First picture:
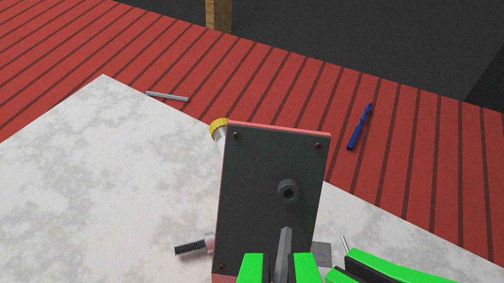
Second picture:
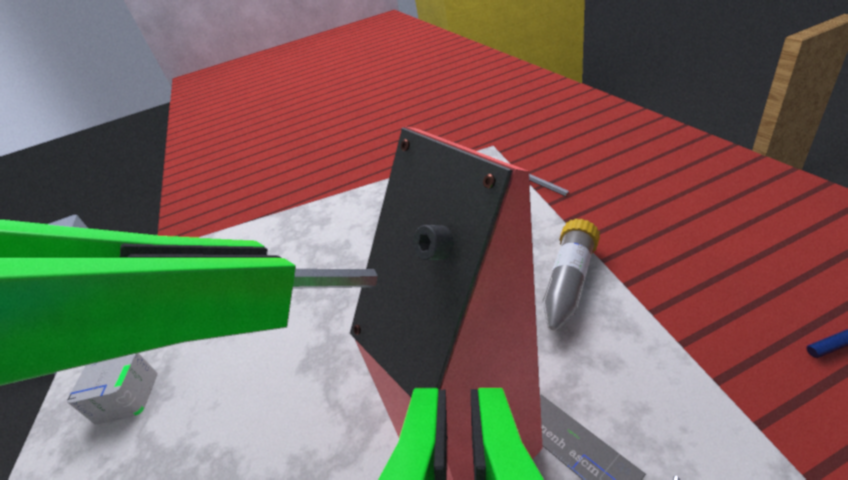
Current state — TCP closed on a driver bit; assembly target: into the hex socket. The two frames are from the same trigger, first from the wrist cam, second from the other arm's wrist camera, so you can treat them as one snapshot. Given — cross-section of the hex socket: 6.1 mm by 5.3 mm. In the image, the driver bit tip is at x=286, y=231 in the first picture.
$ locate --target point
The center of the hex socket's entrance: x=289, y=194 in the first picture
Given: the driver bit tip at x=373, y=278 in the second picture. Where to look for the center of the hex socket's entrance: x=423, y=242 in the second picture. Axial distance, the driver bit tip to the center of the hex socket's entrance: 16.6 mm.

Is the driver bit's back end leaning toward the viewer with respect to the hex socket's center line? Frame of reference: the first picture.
Yes

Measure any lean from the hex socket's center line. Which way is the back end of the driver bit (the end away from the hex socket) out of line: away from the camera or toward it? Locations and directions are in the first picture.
Toward it

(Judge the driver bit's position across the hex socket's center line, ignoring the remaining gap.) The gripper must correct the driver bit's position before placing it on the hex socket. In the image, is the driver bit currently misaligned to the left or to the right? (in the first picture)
To the left

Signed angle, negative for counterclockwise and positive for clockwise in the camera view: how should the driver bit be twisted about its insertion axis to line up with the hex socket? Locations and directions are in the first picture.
10°

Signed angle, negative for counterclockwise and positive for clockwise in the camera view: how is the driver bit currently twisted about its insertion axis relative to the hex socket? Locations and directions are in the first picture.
-10°

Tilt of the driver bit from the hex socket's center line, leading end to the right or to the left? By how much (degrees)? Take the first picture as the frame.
6° right

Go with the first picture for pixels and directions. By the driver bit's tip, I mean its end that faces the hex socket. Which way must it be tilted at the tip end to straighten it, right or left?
left

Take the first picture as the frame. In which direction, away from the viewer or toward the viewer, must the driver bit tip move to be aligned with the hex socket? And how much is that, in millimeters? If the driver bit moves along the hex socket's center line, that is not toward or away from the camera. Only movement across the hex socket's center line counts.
11.6 mm toward

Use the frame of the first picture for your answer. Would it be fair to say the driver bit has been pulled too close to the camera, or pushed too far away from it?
pushed
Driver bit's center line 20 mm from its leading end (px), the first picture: x=283, y=254
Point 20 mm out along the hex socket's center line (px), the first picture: x=291, y=211
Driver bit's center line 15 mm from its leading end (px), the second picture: x=328, y=278
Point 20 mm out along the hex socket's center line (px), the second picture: x=374, y=242
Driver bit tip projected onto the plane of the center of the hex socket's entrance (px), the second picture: x=413, y=275
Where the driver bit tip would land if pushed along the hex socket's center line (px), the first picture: x=285, y=215
